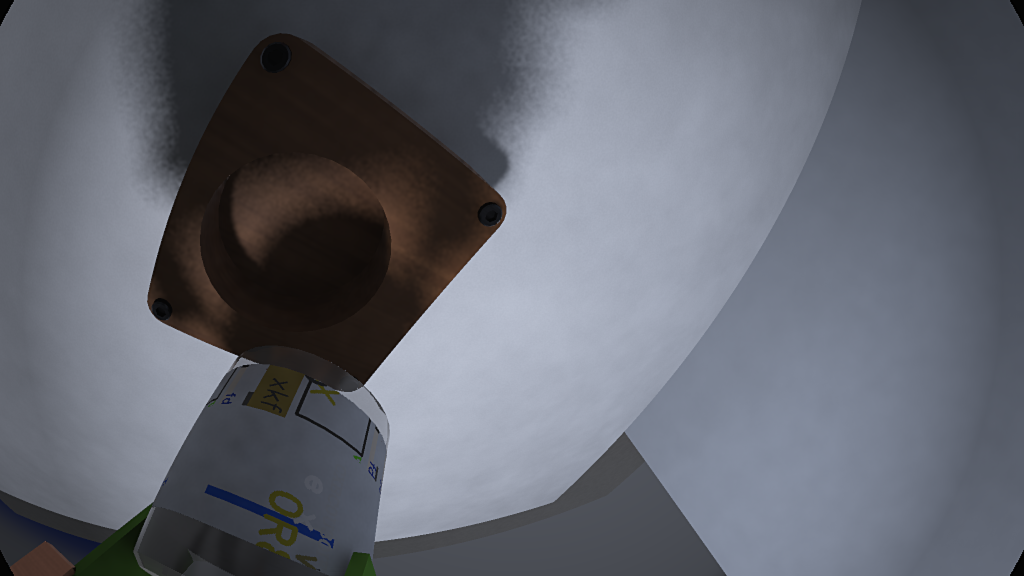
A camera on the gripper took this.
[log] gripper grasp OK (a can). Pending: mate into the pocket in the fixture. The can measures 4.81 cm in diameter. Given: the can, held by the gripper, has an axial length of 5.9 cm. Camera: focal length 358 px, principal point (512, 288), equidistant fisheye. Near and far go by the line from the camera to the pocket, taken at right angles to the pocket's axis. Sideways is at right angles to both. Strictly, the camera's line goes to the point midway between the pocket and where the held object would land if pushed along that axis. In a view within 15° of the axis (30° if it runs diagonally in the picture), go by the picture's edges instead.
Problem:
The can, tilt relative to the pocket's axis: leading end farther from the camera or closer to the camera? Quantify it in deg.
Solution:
Farther, 1°
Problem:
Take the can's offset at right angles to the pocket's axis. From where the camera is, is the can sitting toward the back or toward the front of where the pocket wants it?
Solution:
back
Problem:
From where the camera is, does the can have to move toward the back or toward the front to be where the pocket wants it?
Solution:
front
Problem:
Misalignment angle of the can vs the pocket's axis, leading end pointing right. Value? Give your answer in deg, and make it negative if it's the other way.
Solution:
20
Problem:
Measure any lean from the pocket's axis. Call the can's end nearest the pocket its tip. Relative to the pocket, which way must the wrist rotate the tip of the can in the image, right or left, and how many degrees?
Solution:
Left, 20 degrees
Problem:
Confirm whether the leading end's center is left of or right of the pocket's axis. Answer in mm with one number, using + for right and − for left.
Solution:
6.1
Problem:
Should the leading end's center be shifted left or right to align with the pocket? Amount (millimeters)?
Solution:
Left, 6.1 mm
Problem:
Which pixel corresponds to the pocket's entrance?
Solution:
(293, 254)
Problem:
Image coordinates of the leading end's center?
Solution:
(307, 410)
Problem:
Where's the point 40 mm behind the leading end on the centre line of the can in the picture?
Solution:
(262, 542)
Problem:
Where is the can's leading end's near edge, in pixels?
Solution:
(310, 353)
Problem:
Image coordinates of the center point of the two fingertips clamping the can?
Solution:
(258, 559)
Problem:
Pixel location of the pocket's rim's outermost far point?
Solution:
(287, 331)
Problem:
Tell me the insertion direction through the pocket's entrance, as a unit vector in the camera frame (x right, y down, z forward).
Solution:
[-0.40, -0.57, 0.71]
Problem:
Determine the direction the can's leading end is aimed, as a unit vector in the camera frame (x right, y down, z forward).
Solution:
[-0.10, -0.48, 0.87]
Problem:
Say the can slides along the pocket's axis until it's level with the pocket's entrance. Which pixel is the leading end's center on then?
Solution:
(306, 366)
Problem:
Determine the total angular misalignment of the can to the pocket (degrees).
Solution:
20°
